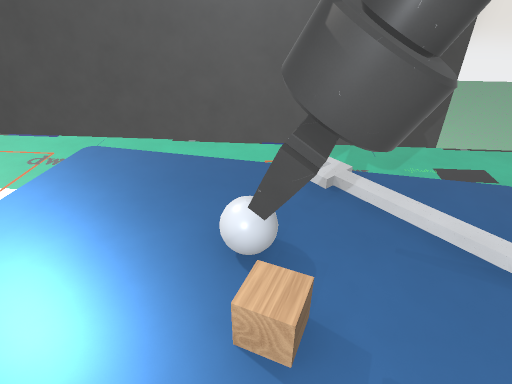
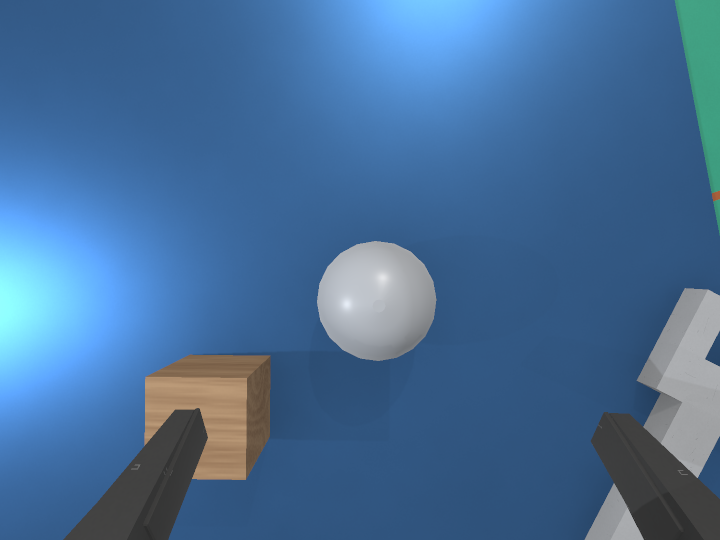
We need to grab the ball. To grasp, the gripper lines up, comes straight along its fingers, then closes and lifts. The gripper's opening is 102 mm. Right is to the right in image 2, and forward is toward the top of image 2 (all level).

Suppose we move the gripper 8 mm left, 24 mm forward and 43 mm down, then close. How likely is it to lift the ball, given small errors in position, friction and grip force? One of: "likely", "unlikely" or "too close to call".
too close to call

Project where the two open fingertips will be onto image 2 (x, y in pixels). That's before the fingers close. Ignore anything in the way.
(228, 312) and (505, 314)

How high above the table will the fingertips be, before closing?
32 mm
